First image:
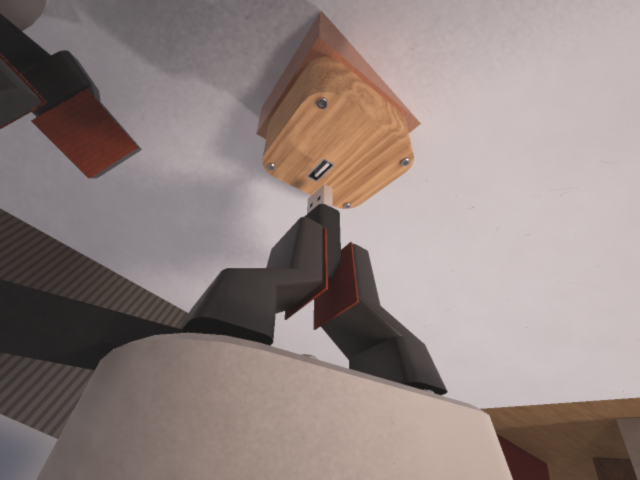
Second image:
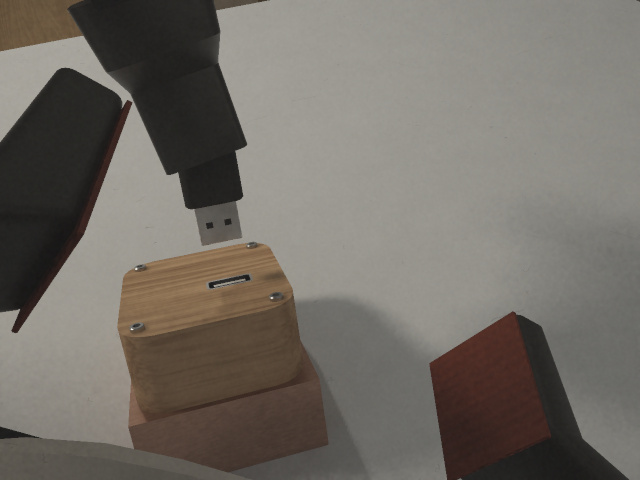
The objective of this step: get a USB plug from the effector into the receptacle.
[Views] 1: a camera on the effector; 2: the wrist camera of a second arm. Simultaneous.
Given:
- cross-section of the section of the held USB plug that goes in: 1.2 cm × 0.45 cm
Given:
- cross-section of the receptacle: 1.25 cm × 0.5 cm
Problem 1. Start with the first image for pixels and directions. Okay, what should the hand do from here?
It's lined up and straight, so slide it straight in.

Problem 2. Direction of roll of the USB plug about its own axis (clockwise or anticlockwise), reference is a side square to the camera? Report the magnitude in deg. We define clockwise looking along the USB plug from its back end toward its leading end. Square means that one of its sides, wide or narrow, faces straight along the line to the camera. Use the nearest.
Clockwise, 36 degrees
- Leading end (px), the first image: (319, 193)
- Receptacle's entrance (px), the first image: (320, 170)
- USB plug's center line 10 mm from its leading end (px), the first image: (319, 212)
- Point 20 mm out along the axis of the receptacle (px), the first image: (319, 205)
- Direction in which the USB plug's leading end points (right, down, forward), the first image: [0.01, -0.85, 0.52]
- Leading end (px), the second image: (221, 239)
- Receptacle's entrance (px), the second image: (229, 281)
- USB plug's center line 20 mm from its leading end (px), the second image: (208, 173)
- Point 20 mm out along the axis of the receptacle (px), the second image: (217, 218)
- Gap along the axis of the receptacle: 13.5 mm
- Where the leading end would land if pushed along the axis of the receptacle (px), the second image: (229, 281)
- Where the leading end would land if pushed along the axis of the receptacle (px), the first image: (320, 170)
